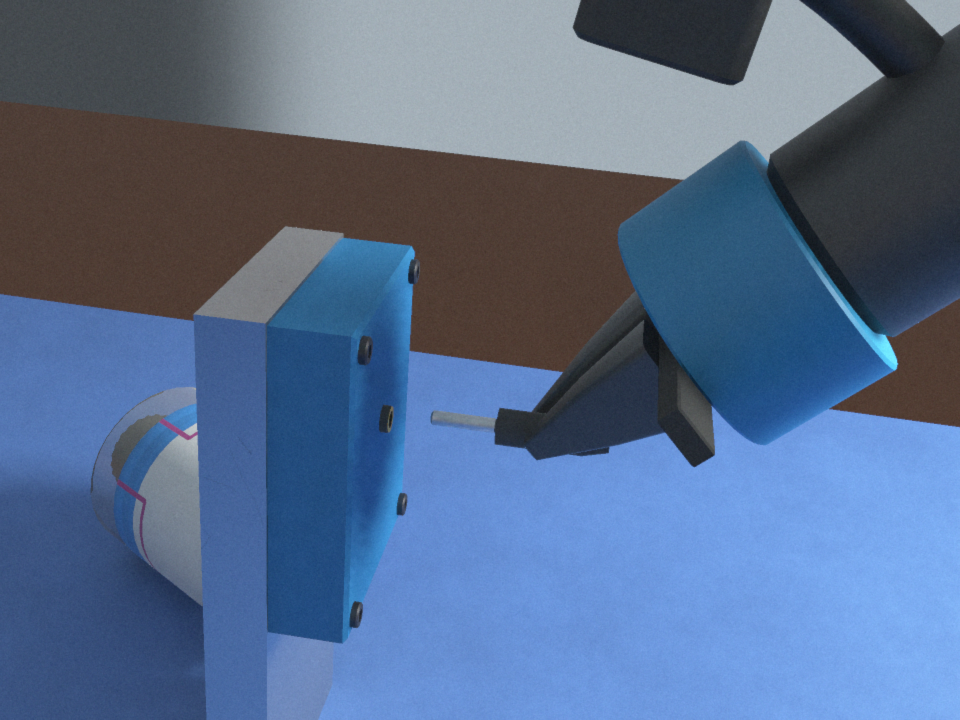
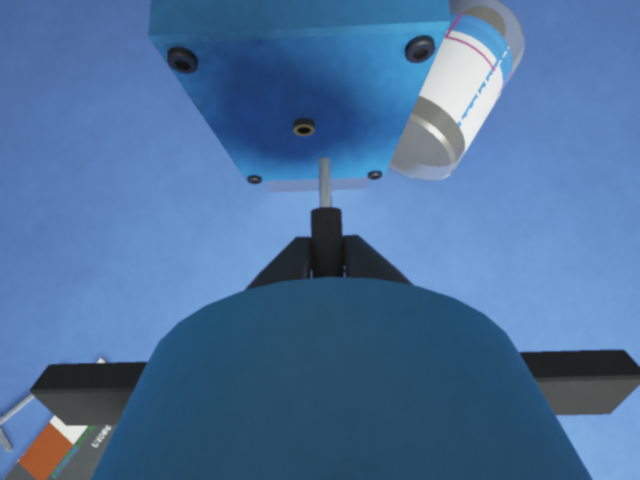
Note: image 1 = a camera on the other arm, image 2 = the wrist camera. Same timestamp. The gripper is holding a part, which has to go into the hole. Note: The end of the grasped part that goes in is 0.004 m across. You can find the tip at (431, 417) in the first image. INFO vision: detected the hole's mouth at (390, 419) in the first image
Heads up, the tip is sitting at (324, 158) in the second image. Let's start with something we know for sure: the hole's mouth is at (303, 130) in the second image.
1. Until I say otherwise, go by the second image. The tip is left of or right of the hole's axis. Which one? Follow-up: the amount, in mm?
6.4 mm right
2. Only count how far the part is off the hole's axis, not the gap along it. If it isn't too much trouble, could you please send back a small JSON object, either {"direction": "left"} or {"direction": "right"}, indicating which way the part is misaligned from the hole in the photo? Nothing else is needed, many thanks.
{"direction": "right"}
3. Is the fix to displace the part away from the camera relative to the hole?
No
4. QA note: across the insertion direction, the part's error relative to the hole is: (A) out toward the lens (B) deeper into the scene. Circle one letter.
B
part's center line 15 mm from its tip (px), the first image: (486, 424)
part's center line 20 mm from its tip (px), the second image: (326, 217)
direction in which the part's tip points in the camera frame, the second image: [-0.03, -0.98, 0.19]
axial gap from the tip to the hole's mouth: 9.8 mm
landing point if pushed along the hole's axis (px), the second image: (323, 131)
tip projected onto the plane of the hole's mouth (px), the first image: (395, 412)
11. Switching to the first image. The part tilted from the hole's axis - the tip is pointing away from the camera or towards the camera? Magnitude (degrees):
0.0 deg
